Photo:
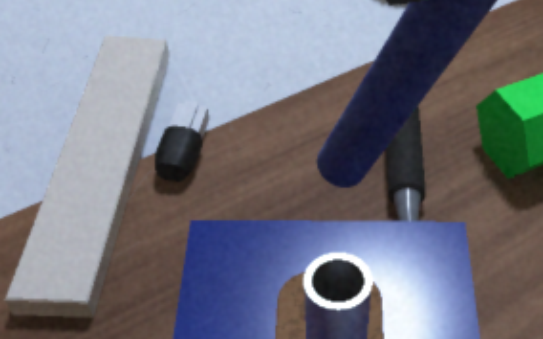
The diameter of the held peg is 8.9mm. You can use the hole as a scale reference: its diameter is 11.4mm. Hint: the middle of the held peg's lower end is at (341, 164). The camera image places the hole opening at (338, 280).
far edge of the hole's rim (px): (338, 258)
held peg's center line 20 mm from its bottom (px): (379, 107)
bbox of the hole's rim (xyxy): [311, 258, 365, 302]
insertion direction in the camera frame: [-0.10, 0.63, 0.77]
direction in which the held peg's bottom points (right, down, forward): [-0.39, 0.38, 0.84]
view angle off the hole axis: 35°
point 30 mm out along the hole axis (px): (340, 185)
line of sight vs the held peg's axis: 32°
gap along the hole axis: 36.5 mm
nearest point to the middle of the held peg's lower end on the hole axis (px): (341, 160)
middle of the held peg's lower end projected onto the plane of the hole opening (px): (338, 283)

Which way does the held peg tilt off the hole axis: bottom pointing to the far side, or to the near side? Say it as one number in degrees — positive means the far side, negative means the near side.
16

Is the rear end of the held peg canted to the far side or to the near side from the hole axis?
near side

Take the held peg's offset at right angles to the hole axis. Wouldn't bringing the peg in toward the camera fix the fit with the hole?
No

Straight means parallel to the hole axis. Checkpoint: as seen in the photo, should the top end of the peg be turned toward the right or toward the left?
left
